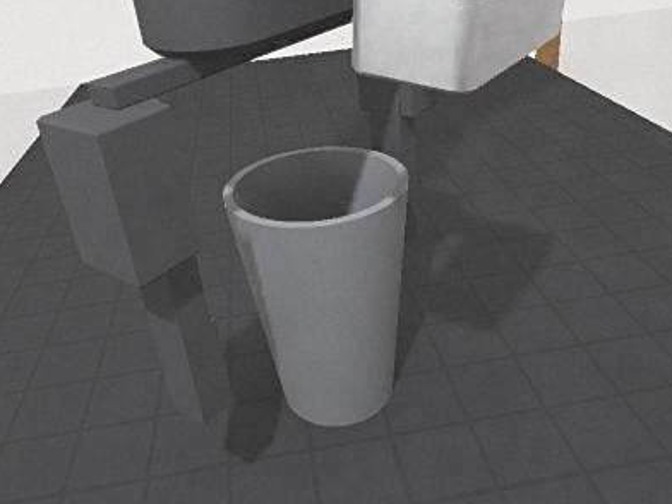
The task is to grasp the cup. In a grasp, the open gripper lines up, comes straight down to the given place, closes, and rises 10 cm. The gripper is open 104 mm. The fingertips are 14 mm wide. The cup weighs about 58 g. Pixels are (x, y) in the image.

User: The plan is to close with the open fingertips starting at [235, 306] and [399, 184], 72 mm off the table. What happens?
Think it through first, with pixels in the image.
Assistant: Way in: clear.
The fingers overlap it by 26 mm from their tips.
Width at the pads: 66 mm
Once gripped, the pads press on it head-on.
Weight: about 58 g
Center of mass: [328, 295], 0 mm horizontally from the middle of where it's gripped
The pads can hold that.
Answer: It's held firmly, and lifts cleanly.
